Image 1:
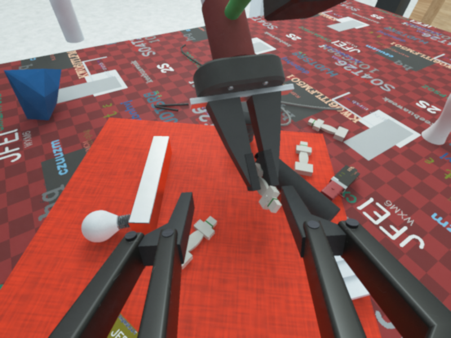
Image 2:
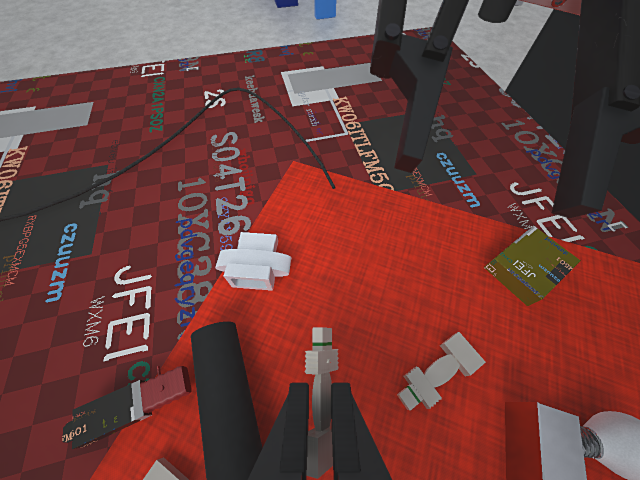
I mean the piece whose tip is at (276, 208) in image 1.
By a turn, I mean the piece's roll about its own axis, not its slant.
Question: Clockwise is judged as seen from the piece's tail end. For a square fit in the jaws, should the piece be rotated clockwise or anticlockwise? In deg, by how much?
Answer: 29.8° clockwise
